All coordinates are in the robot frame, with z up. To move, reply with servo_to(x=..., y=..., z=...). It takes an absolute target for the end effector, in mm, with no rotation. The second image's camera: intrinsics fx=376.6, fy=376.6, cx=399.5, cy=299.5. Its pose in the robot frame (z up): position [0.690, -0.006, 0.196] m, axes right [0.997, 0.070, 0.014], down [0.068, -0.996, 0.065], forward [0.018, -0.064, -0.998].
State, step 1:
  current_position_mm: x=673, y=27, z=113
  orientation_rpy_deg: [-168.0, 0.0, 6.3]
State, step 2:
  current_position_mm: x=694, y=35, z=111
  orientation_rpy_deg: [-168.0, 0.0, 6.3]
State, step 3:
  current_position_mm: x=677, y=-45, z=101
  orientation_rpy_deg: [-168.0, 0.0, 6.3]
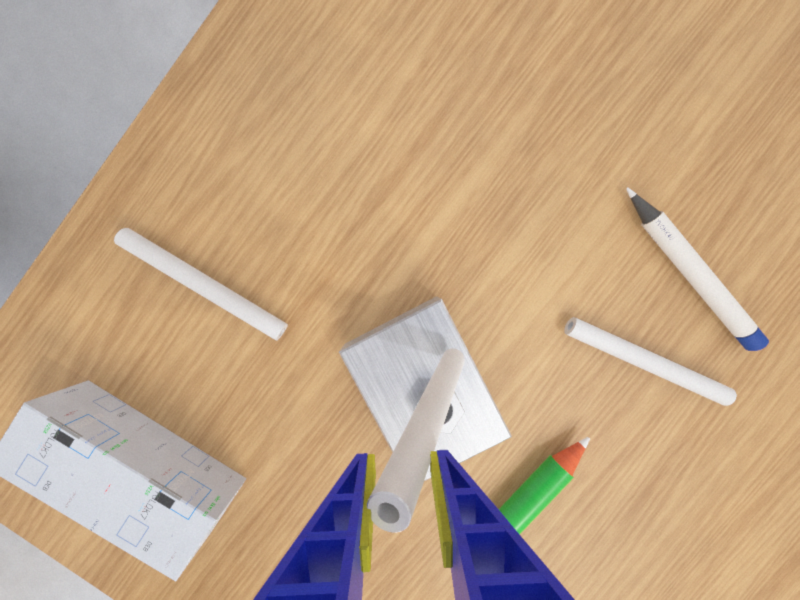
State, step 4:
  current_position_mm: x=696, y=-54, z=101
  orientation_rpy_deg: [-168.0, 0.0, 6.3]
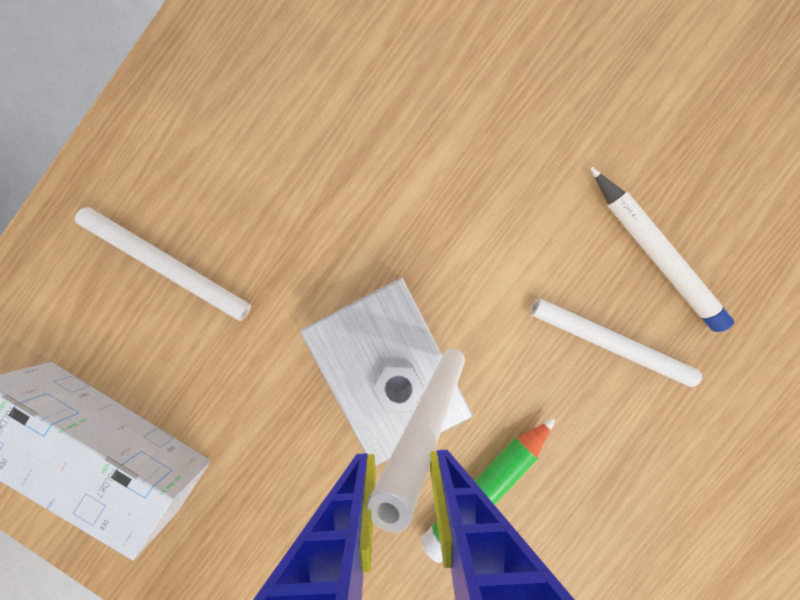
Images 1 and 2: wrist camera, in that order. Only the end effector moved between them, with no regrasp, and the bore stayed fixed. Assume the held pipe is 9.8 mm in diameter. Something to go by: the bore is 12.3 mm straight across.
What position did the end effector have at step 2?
x=694, y=35, z=111
